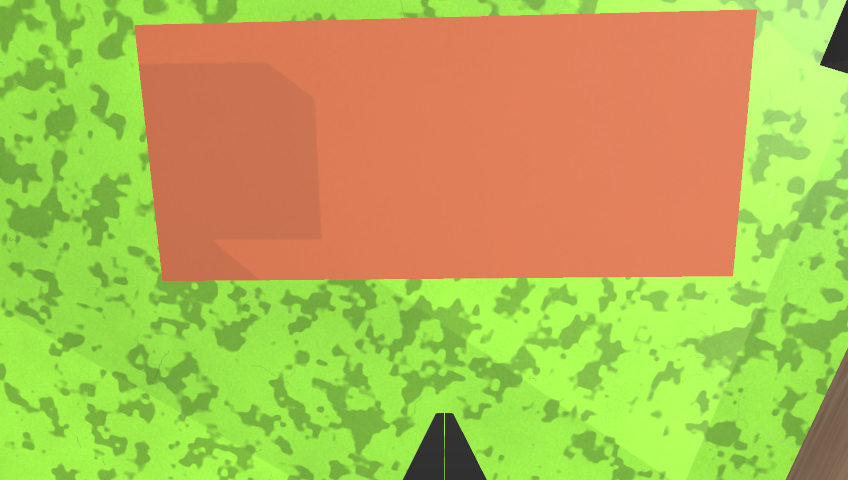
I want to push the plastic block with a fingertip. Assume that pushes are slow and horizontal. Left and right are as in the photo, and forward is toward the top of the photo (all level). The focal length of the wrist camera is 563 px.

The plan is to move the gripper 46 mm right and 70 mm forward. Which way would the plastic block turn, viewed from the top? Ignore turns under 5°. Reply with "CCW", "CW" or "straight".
CCW

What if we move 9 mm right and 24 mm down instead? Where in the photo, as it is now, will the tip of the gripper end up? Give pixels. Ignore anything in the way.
[474, 378]

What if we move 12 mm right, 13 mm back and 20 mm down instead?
[483, 425]

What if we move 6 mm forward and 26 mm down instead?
[444, 355]

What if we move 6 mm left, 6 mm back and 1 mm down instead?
[420, 437]
